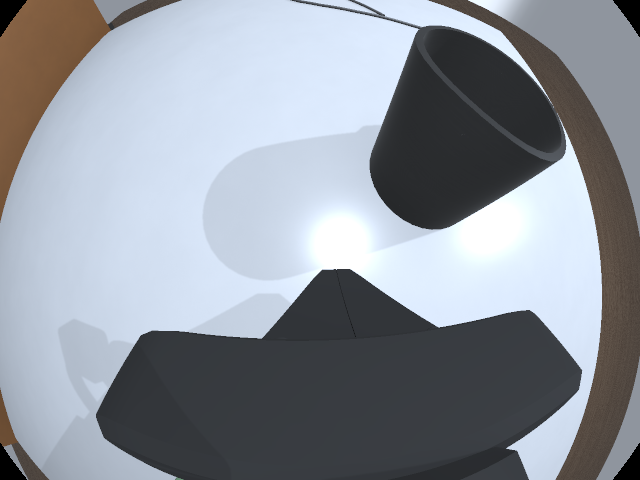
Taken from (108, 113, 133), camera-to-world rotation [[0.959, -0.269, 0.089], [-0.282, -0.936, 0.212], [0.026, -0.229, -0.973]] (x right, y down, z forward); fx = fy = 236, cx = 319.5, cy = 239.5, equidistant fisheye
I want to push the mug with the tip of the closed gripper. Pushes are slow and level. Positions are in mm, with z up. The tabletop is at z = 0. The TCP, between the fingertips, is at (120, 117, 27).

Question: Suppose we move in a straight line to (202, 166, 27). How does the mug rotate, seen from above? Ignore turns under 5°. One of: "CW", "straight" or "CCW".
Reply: straight
